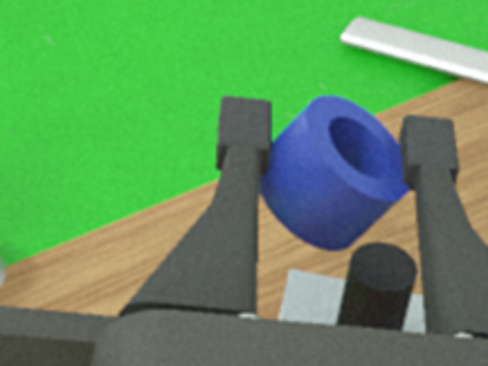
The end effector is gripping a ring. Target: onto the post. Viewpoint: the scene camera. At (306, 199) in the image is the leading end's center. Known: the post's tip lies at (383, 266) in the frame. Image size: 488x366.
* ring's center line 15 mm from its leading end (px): (353, 152)
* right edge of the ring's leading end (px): (356, 234)
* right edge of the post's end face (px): (417, 273)
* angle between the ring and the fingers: 89 degrees
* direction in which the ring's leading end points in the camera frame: [-0.59, 0.62, 0.51]
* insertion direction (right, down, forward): [-0.14, 0.78, 0.62]
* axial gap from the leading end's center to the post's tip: 13.2 mm
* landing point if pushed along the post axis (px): (297, 247)
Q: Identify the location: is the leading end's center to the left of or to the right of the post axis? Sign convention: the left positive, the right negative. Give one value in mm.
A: 17.6
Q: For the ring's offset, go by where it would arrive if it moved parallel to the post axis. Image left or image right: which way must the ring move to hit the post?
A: Image right
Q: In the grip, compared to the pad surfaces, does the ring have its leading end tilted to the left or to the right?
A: left
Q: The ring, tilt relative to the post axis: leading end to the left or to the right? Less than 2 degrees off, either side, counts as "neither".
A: left
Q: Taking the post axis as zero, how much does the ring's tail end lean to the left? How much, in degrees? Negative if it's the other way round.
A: -28
